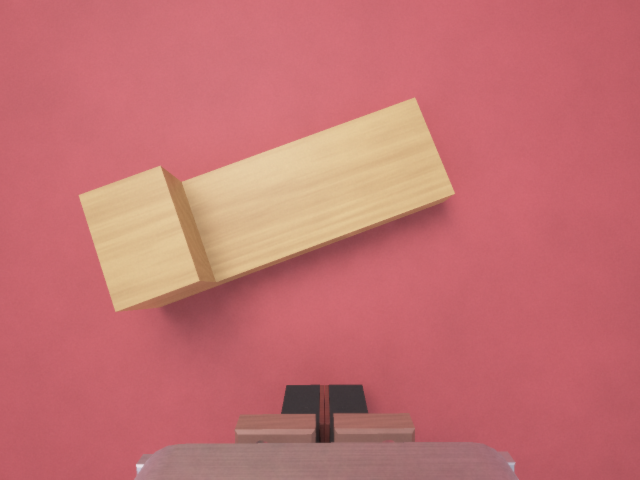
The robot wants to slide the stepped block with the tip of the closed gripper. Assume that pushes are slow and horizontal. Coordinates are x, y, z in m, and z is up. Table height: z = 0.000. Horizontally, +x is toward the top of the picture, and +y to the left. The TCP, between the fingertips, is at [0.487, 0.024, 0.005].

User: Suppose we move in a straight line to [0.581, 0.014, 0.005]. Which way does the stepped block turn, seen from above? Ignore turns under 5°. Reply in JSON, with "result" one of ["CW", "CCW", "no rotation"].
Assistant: {"result": "CCW"}

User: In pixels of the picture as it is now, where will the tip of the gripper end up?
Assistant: [349, 160]

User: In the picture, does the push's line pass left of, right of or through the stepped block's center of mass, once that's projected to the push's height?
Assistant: Right of it

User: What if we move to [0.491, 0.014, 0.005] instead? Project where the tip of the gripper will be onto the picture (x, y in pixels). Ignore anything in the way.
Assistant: [349, 392]
